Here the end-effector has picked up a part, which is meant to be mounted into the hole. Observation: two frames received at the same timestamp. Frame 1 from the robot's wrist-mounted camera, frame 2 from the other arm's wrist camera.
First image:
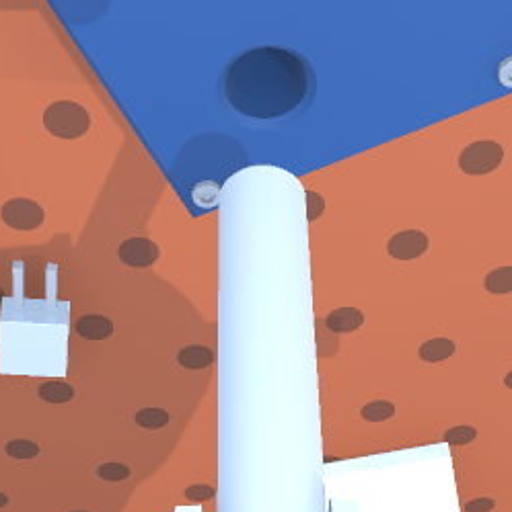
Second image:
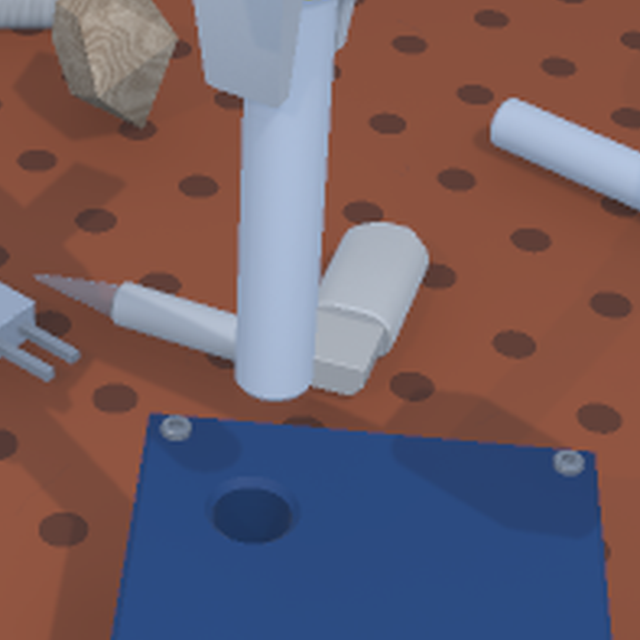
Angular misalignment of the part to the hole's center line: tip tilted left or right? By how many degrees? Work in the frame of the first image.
Right, 2.6°

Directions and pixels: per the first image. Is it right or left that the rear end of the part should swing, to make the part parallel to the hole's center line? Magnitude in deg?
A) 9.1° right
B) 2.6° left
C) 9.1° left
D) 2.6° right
D

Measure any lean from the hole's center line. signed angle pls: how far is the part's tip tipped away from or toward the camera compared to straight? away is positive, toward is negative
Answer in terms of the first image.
-2.4°

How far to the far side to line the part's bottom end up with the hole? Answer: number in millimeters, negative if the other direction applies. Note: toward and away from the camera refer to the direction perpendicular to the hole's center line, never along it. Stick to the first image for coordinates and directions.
1

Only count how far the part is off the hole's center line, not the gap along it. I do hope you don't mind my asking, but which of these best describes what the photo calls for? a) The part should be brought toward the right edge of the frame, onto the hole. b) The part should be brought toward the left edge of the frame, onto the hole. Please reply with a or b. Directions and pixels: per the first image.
a

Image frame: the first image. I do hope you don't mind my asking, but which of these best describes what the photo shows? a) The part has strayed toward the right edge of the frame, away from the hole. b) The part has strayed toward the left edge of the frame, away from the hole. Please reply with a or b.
b

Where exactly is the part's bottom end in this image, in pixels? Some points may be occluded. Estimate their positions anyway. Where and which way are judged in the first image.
(261, 194)

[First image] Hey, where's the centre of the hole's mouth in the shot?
(266, 89)

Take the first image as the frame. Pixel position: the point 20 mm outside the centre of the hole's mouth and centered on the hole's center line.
(275, 165)

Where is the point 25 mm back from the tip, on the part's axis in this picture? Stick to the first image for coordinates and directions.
(265, 322)

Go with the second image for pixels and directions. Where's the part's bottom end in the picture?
(273, 379)

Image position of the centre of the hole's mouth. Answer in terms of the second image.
(252, 509)

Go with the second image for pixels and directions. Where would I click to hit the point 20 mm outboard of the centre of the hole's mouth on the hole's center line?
(258, 422)

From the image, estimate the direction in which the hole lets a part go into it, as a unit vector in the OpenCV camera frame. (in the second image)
[-0.05, 0.72, 0.70]

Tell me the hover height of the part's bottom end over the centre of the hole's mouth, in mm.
28 mm

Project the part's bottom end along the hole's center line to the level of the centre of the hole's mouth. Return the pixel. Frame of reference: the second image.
(264, 502)

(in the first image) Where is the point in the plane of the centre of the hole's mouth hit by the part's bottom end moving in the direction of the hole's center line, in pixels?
(251, 84)
